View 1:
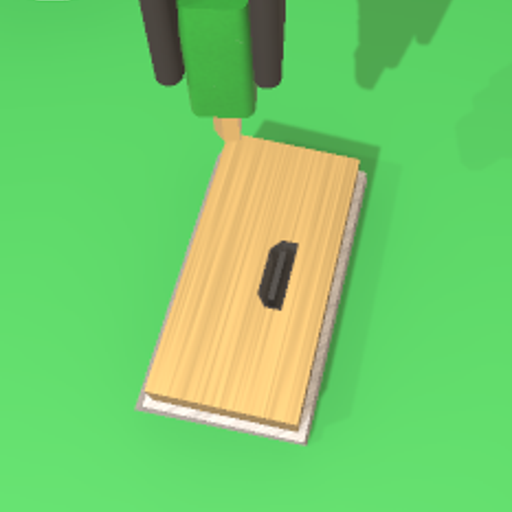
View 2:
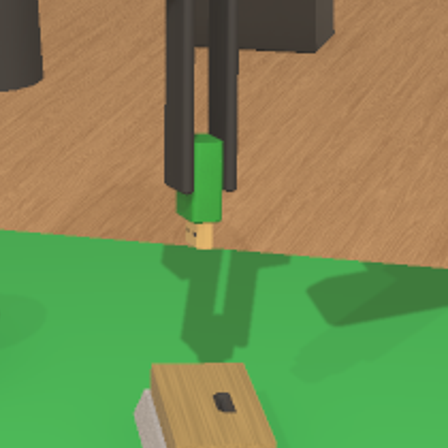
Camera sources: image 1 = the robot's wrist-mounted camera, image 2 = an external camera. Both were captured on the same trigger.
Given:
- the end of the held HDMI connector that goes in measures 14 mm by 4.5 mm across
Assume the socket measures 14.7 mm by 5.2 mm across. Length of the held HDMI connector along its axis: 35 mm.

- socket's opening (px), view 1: (277, 273)
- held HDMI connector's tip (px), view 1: (230, 108)
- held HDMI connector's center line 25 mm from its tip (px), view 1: (221, 13)
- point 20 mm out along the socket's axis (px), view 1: (273, 243)
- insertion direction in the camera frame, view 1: [-0.07, 0.49, 0.87]
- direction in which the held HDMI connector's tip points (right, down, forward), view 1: [-0.09, 0.59, 0.80]
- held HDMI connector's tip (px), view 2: (197, 244)
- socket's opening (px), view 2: (223, 402)
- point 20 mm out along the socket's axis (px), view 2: (227, 347)
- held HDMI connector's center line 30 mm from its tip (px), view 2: (200, 153)
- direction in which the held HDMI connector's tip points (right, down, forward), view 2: [-0.03, 0.96, 0.29]
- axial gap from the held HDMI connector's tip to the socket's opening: 51.1 mm
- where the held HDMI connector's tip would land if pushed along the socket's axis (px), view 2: (189, 387)
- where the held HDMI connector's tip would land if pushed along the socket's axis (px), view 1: (249, 214)
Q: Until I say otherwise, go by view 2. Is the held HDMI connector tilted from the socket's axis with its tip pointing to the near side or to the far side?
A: near side
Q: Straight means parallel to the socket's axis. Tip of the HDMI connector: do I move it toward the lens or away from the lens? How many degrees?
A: Away from the lens, 7°
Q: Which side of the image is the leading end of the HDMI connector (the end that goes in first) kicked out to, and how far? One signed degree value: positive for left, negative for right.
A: -2°
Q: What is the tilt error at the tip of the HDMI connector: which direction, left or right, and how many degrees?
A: Right, 2°
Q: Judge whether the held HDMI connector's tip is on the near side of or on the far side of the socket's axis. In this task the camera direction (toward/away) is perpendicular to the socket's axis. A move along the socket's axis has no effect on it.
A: far side
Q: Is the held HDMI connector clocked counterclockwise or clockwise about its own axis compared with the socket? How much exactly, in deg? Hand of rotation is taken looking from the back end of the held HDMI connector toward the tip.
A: counterclockwise, 12 deg
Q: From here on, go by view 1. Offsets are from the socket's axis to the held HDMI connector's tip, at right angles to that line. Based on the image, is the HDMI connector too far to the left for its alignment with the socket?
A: Yes
